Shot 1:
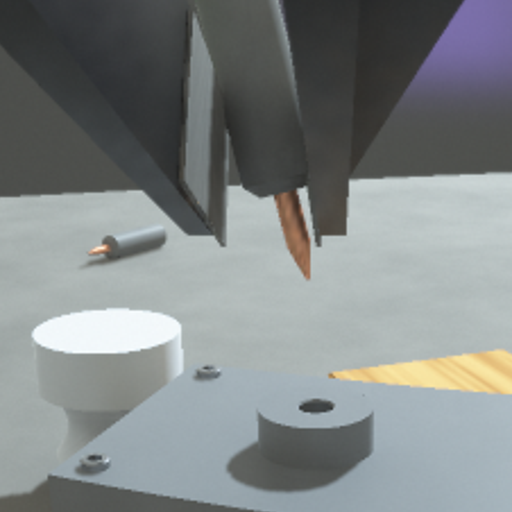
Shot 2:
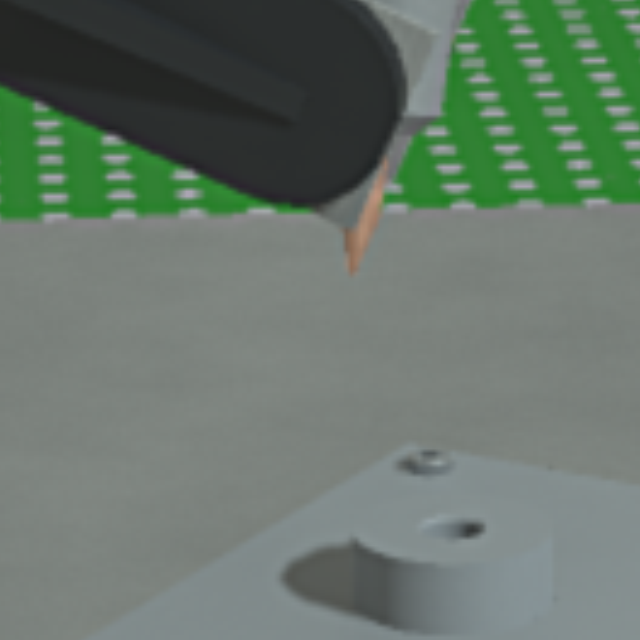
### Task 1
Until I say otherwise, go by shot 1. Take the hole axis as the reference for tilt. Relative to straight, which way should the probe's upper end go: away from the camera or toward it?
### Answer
Its upper end should go toward the camera.
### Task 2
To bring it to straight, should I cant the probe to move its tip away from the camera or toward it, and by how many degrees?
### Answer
Tip away from the camera, 6.6°
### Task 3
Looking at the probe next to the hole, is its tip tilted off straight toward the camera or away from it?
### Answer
Its tip is tilted off toward the camera.
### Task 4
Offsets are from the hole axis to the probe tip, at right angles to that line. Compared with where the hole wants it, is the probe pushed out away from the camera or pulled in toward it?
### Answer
Pulled in
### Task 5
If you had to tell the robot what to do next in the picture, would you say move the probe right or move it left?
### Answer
I'd say move it right.
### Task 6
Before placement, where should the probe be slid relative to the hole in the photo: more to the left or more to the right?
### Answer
It should be slid more to the right.
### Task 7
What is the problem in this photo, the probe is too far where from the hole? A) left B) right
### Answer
A
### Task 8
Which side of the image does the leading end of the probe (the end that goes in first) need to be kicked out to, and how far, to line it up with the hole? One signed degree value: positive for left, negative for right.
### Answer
14.3°
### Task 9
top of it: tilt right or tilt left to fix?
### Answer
right
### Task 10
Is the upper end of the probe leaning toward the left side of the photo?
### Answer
Yes
